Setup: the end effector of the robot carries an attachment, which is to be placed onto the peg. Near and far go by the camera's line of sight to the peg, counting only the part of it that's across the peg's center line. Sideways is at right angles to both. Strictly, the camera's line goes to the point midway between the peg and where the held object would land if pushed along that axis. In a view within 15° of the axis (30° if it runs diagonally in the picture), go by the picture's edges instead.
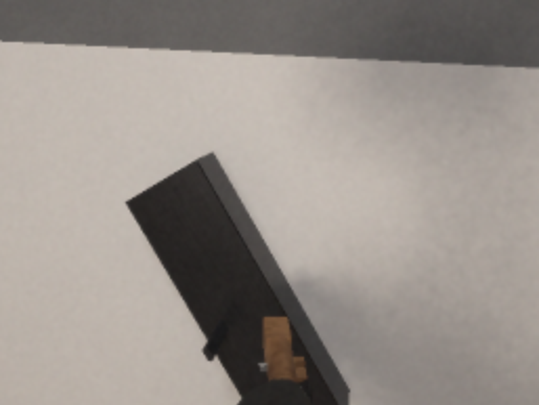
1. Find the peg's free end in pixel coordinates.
[207, 354]
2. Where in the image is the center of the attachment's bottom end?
[275, 330]
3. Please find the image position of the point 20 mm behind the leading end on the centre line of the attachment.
[281, 372]
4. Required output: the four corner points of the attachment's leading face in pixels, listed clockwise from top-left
[263, 316], [287, 315], [286, 343], [263, 344]
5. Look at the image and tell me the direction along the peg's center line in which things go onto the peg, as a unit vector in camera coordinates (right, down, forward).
[0.26, -0.25, 0.93]
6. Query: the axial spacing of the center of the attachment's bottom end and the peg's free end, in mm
3.9 mm
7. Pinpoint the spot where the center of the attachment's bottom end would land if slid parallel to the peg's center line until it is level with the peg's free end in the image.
[277, 325]
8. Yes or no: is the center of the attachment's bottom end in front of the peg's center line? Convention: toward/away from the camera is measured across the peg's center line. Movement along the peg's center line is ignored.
Yes
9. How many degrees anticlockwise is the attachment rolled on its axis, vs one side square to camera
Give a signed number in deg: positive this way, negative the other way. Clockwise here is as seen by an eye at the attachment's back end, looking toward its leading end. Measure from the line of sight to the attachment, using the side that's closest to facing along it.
-8
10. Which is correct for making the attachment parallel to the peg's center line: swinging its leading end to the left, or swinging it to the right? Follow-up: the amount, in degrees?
Right, 16 deg
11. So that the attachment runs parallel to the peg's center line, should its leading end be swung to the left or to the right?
Right
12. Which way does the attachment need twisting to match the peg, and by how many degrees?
Counterclockwise, 31°
